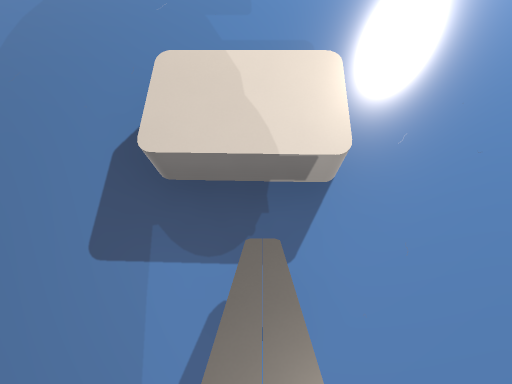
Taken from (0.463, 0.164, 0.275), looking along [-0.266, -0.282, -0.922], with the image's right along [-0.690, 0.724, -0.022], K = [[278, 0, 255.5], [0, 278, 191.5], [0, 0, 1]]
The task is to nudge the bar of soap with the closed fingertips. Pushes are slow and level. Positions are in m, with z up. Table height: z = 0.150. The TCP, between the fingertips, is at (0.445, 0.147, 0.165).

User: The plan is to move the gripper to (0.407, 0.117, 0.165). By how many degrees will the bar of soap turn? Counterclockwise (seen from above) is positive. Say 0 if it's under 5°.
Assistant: 8

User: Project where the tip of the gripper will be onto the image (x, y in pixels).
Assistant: (271, 139)

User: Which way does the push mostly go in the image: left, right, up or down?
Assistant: up

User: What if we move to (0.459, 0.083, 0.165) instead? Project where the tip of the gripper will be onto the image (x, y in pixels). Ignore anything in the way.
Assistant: (138, 168)

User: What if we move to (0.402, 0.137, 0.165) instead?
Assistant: (311, 158)

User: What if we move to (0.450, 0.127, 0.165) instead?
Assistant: (221, 218)
